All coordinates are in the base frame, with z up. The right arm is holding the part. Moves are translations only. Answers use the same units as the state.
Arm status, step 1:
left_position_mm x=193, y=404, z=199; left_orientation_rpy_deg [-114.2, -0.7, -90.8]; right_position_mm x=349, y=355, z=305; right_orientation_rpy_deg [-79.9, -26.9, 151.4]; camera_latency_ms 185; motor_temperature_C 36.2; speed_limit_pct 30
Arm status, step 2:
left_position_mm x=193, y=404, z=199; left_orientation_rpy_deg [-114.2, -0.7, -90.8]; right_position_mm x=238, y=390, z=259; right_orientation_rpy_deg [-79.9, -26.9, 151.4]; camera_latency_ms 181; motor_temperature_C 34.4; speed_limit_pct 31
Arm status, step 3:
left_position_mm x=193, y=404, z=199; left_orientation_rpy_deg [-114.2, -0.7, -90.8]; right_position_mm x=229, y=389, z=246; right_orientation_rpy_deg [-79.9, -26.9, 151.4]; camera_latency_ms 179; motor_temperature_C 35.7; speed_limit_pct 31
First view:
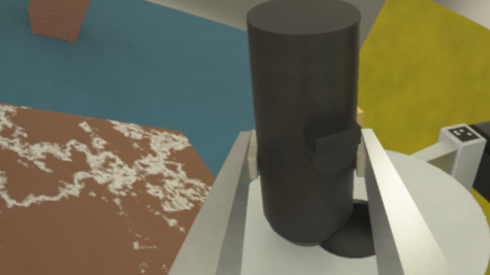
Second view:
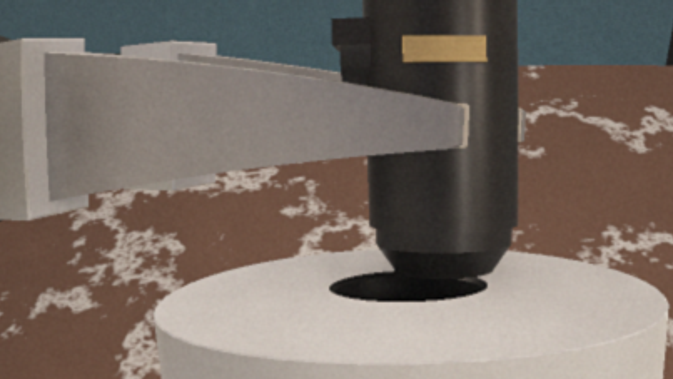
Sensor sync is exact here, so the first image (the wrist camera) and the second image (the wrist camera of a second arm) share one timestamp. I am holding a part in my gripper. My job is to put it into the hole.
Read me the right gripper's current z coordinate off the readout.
246
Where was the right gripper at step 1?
x=349, y=355, z=305
